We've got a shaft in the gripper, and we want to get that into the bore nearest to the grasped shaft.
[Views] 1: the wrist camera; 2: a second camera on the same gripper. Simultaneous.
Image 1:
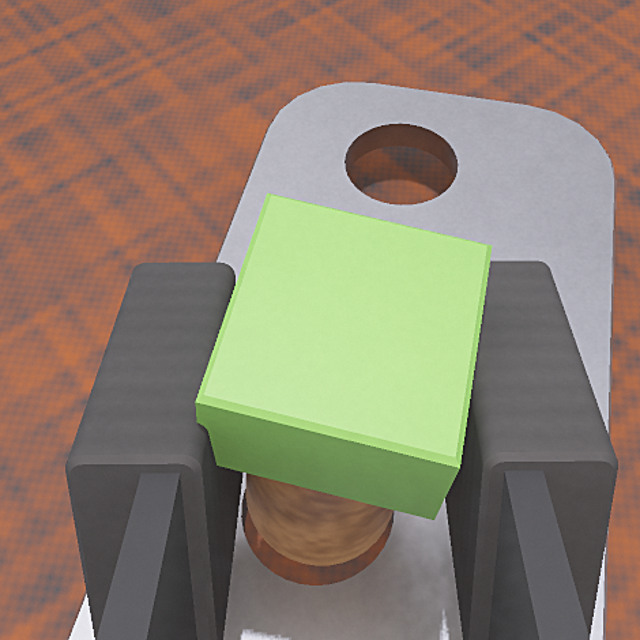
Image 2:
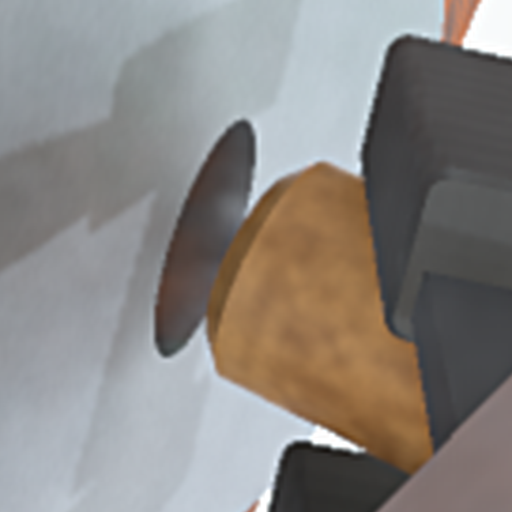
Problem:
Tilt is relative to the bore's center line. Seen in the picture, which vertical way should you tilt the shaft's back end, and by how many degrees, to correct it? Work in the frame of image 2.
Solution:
Up, 7°
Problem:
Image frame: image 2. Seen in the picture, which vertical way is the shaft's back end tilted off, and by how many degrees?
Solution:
Down, 7°
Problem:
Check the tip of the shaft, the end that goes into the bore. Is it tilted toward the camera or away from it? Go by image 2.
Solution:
Away from it
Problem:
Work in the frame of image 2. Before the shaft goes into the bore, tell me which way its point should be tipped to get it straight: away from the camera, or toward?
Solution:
Toward
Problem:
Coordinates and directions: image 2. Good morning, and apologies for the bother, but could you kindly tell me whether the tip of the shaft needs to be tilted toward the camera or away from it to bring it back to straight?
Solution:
Toward
